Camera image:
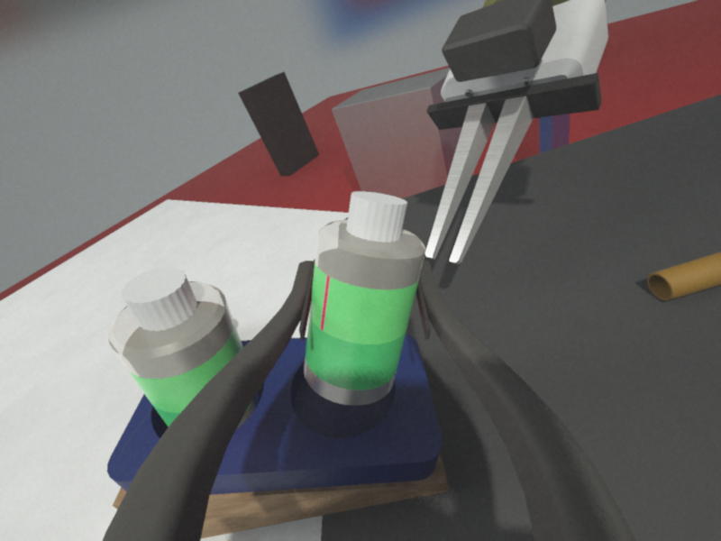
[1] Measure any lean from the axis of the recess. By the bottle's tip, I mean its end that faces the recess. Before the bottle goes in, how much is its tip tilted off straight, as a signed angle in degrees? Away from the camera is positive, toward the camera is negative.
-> -13°
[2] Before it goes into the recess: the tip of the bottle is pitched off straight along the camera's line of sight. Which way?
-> Toward the lens
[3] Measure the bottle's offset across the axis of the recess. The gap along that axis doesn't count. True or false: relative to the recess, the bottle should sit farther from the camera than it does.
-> True
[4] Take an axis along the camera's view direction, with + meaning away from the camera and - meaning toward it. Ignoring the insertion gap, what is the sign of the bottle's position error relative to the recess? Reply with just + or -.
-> -
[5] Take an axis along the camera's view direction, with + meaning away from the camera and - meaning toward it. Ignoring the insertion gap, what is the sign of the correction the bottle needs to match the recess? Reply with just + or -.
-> +
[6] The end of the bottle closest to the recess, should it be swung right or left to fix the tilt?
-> It should be swung right.
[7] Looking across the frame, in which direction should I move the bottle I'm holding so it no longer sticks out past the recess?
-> To the left.
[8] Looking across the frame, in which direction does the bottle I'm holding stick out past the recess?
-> To the right.
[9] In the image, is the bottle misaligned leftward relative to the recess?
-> No
